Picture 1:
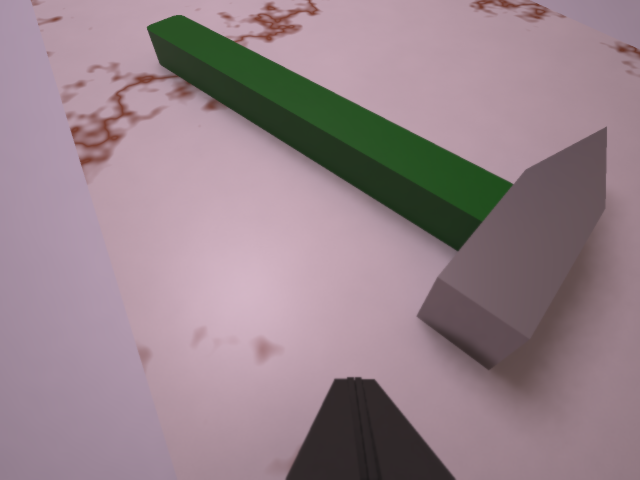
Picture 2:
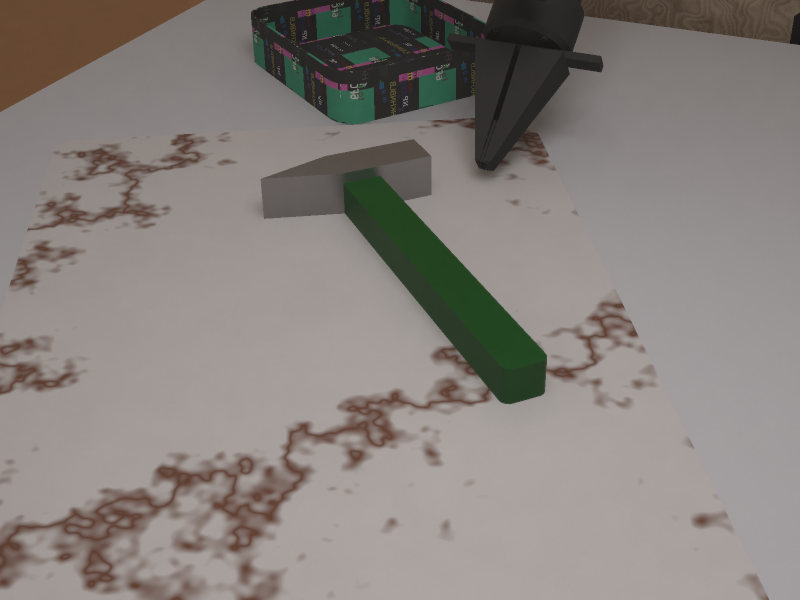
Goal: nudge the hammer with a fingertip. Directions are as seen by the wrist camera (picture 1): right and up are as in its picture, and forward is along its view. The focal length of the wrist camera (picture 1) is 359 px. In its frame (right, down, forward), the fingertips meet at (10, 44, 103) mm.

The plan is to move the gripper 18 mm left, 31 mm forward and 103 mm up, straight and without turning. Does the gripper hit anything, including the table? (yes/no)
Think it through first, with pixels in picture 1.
Path of the gripper's tip: (353, 394) to (297, 84)
Height above the table: 13 mm to 48 mm
Nothing is in the way.
Answer: no

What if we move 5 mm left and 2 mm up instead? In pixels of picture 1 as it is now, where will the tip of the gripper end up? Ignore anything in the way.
(335, 386)

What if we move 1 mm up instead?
(353, 391)

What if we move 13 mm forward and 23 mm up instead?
(349, 306)
